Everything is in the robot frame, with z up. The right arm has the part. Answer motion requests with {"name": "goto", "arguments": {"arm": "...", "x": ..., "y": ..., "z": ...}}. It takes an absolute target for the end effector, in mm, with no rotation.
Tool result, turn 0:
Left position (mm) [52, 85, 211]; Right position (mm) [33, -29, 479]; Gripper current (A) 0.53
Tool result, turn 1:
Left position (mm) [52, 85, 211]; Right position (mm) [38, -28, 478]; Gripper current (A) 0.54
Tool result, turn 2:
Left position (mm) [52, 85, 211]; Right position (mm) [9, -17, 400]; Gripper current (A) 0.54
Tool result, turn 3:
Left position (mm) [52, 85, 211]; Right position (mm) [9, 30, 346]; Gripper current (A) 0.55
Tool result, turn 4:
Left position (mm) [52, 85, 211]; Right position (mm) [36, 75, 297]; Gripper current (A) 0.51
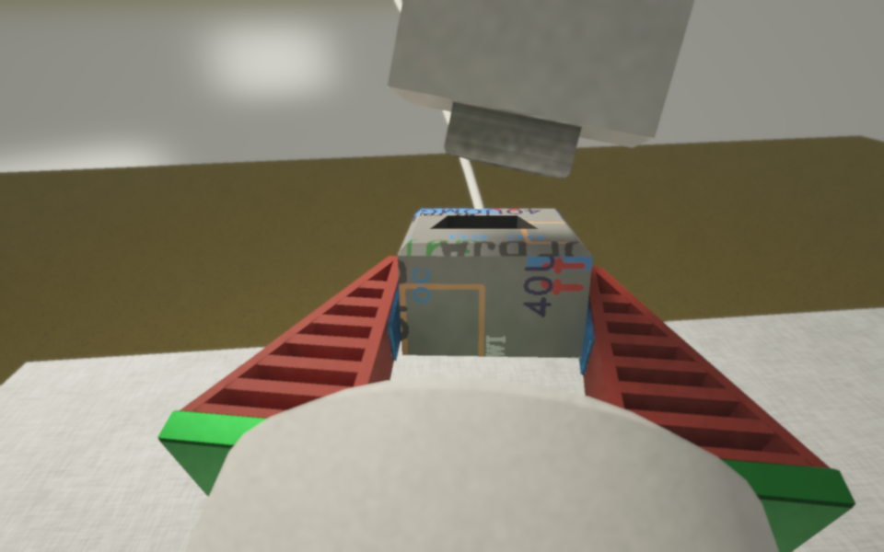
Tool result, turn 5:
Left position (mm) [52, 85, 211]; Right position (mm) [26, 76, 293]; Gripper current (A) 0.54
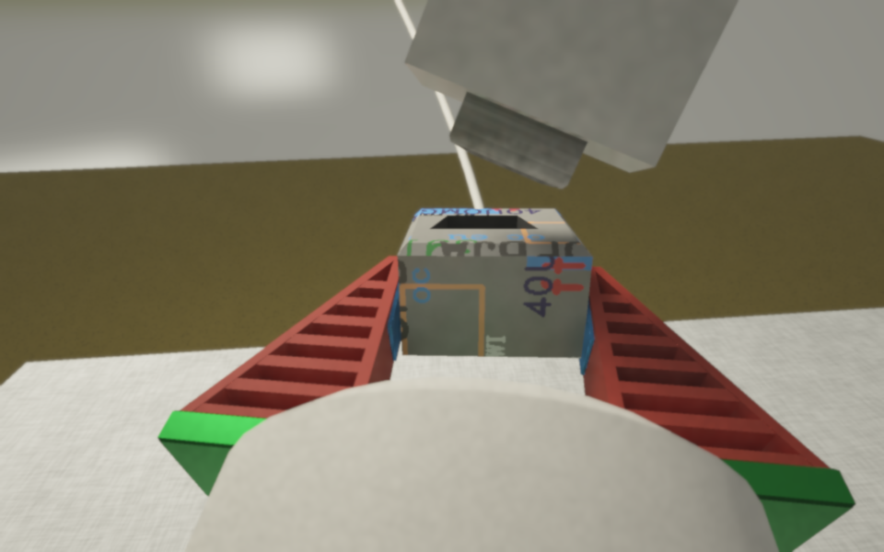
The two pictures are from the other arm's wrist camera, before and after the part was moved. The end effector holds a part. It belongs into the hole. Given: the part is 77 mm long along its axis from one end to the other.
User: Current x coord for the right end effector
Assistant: 26
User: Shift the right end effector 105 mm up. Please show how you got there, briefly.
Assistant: Now at [26, 76, 293]
Move by [0, 0, 105]
x: 26 + 0 = 26
y: 76 + 0 = 76
z: 293 + 105 = 398
So: {"name": "goto", "arguments": {"arm": "right", "x": 26, "y": 76, "z": 398}}
